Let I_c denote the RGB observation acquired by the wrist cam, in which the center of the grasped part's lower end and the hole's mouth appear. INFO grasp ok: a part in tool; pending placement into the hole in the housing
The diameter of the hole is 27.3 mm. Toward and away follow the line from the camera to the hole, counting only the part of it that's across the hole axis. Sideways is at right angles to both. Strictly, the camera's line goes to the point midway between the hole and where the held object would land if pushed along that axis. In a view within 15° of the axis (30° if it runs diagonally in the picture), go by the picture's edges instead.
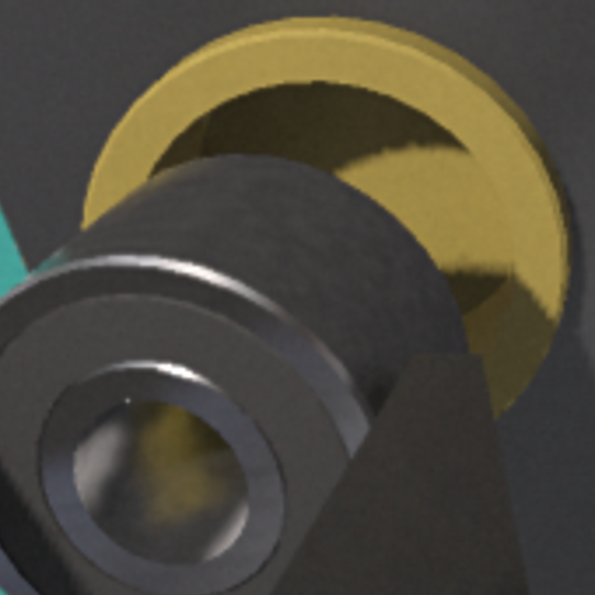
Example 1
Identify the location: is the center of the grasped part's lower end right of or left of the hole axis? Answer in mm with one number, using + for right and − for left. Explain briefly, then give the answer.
Leading end at (268, 350), hole at (323, 262)
Gap along the axis ≈ 10.5 mm
Pushed straight in, it lands at (319, 262)
Its miss has a component of 3.5 px left
Scale that way ≈ 14.18 px/mm
Offset = 3.5 / 14.18 = 0.2 mm
Final answer: -0.2
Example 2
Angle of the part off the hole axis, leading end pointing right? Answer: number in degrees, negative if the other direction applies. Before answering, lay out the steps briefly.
Leading end at (268, 350)
10 mm back along its center line: (182, 457)
If it were straight, that would be at (205, 456)
The difference has a component of 20.1 px left
At about 18.16 px/mm, that's 20.1 / 18.16 = 1.1 mm
Its rear end leans asin(1.1 / 10) = 6° that way, so its leading end points right
Final answer: 6
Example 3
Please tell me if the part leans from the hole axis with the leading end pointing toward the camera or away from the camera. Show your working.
Leading end at (268, 350)
10 mm back along its center line: (182, 457)
If it were straight, that would be at (205, 456)
The difference has a component of 12.2 px away from the camera
At about 16.03 px/mm, that's 12.2 / 16.03 = 0.8 mm
Its rear end leans asin(0.8 / 10) = 5° that way, so its leading end points toward the camera
Final answer: Toward
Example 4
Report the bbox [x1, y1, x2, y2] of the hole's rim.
[131, 82, 515, 433]
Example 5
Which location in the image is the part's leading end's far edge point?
(183, 499)
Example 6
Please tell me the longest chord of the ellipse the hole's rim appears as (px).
387 px
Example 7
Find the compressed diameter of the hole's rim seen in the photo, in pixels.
348 px
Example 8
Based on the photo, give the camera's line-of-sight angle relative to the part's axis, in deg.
42°
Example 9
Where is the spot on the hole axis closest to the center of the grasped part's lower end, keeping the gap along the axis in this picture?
(272, 350)
